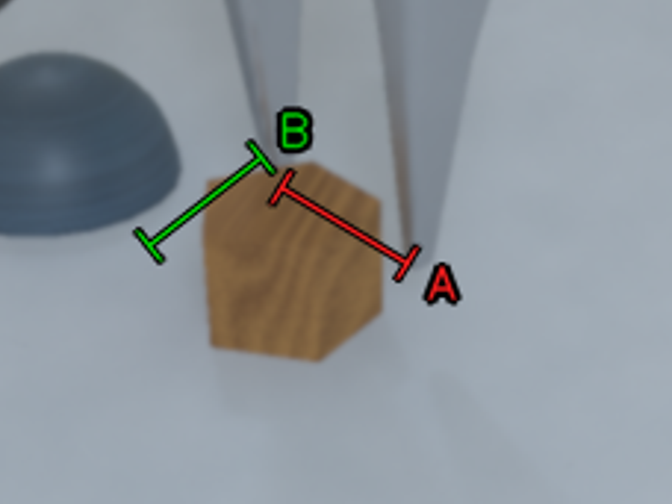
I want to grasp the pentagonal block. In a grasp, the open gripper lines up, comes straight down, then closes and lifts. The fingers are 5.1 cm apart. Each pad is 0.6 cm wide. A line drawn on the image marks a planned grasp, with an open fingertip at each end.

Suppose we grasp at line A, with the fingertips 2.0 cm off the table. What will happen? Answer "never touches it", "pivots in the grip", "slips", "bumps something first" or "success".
success
